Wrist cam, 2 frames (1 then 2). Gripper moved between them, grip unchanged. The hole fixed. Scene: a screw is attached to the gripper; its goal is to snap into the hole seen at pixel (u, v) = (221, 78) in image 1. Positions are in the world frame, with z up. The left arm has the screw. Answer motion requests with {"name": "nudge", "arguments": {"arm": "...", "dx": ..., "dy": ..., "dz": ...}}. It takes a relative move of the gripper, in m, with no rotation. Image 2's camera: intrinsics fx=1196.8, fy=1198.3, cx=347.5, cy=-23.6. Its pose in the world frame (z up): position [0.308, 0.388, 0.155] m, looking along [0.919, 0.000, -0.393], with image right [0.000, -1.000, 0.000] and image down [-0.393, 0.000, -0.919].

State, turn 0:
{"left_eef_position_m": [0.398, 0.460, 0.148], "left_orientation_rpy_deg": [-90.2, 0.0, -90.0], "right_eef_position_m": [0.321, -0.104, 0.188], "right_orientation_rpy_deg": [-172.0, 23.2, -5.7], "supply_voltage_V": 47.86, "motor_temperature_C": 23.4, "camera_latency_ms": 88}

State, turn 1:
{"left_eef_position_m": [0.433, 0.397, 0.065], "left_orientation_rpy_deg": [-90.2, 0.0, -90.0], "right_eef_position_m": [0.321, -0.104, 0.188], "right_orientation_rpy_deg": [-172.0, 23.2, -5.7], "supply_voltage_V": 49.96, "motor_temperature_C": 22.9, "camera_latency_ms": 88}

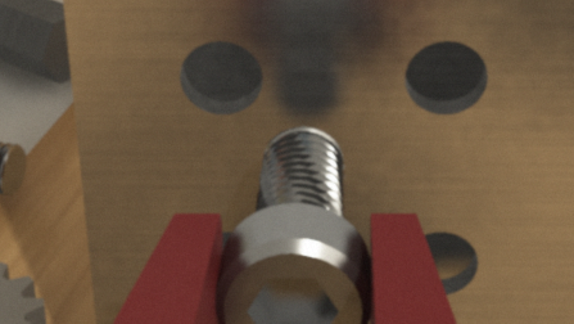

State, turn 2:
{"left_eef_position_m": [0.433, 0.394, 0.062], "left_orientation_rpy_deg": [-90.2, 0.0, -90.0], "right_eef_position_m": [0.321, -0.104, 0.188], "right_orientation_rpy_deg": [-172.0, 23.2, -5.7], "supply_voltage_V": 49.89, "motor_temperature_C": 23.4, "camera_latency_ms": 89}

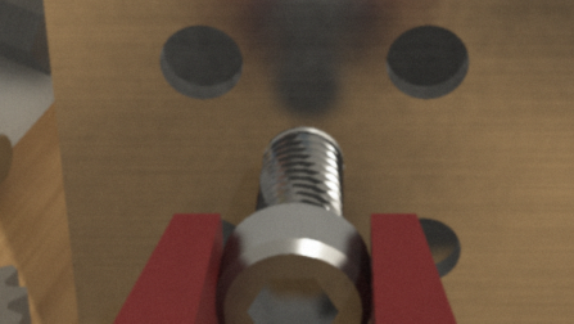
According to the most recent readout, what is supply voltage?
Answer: 49.89 V
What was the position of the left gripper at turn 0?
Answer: [0.398, 0.460, 0.148]
